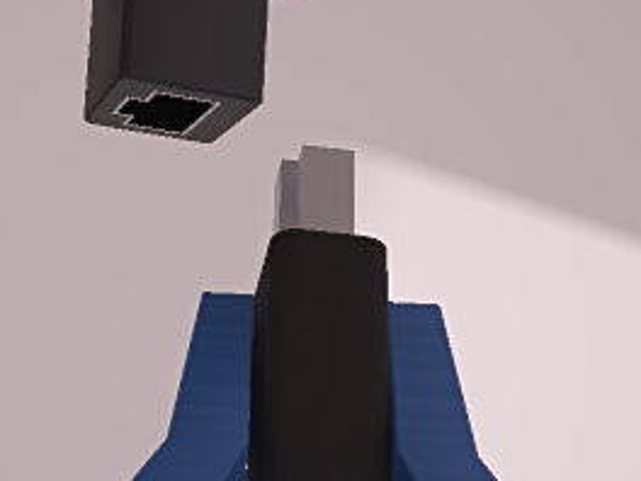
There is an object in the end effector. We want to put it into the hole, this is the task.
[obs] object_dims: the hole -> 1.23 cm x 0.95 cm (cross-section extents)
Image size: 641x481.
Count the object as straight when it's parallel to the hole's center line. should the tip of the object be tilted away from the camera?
no
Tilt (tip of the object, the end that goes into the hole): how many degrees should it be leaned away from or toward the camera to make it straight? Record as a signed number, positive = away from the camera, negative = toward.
-21.4°
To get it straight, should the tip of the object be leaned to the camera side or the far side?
Lean it 21.4° to the camera side.
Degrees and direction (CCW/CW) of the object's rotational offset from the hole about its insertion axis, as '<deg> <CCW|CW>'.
14.9 CCW
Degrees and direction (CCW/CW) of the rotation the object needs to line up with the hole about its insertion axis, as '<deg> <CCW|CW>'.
14.9 CW
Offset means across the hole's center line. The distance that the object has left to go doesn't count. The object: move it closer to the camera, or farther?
Closer
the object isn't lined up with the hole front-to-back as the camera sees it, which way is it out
back, away from the camera
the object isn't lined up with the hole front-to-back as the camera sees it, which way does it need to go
forward, toward the camera
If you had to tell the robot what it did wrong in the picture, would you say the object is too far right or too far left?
I'd say it's too far right.
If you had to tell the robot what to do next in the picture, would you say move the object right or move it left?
I'd say move it left.
